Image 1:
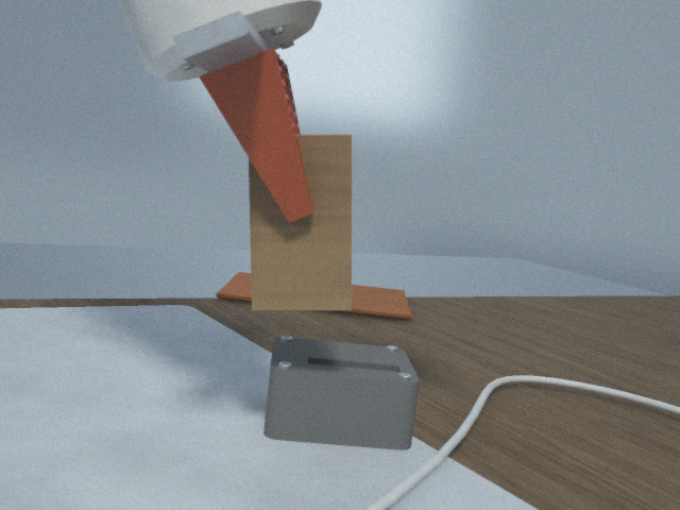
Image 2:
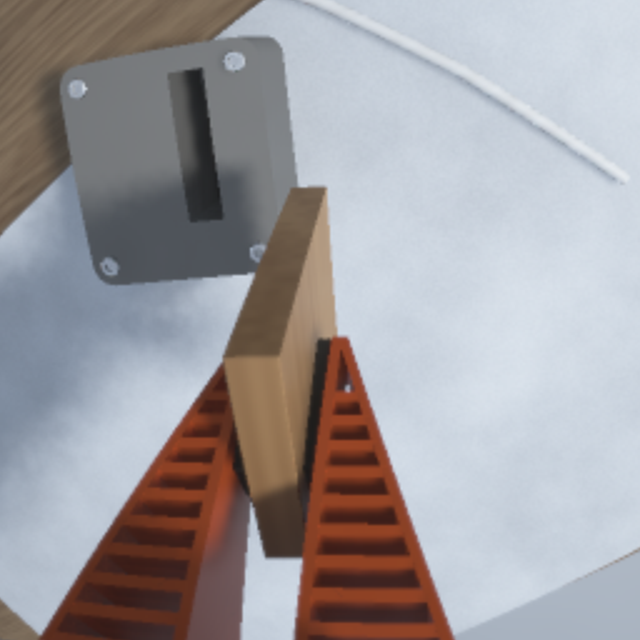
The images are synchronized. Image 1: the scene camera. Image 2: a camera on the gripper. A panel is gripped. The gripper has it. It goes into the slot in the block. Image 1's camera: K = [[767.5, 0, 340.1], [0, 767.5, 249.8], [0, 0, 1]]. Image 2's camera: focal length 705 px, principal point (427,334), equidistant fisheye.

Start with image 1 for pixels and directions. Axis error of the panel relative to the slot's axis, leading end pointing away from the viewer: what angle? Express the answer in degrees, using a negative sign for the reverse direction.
3.0

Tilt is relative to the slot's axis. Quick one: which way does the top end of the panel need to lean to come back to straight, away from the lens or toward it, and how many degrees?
Away from the lens, 3.0°

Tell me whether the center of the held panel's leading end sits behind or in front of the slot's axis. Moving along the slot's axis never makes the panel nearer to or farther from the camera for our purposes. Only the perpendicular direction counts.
In front

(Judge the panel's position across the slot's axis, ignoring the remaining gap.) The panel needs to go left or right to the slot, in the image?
Right

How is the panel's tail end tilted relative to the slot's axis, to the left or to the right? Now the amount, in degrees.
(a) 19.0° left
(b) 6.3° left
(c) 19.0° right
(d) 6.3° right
b
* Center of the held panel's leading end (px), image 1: (302,308)
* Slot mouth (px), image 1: (354,364)
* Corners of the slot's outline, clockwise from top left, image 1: (307,357), (398,365), (401,372), (308,363)
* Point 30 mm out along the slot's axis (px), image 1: (362,289)
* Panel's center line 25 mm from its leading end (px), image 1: (301,236)
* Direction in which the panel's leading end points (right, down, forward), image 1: [0.00, 0.98, 0.18]
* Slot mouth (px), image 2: (195,146)
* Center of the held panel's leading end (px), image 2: (315,268)
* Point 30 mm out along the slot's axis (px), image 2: (145,173)
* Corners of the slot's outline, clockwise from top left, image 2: (167,73), (202,67), (224,219), (189,222)
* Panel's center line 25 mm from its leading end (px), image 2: (300,332)
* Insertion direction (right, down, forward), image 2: [0.01, -0.41, 0.91]
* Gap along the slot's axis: 26.8 mm
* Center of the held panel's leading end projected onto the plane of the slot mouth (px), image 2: (334,230)
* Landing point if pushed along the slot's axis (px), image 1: (294,383)
